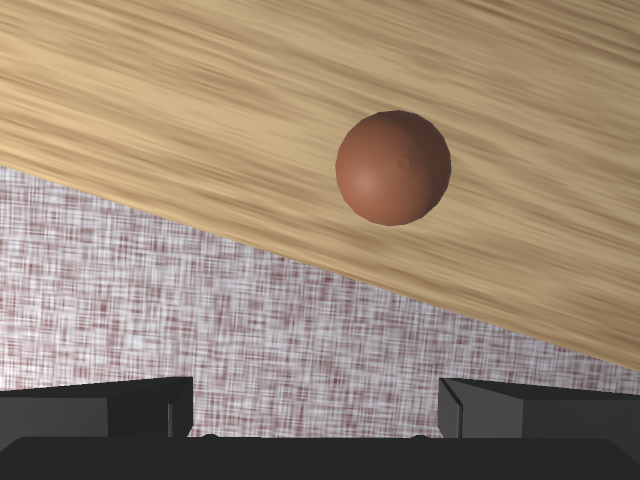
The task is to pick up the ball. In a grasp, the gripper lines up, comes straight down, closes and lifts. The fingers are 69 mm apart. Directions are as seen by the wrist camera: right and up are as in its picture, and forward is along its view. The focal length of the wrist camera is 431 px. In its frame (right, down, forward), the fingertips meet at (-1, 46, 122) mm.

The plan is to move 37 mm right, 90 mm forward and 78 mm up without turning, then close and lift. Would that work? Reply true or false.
true

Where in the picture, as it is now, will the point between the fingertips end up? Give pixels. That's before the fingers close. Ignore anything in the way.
(393, 173)

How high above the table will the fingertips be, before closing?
25 mm
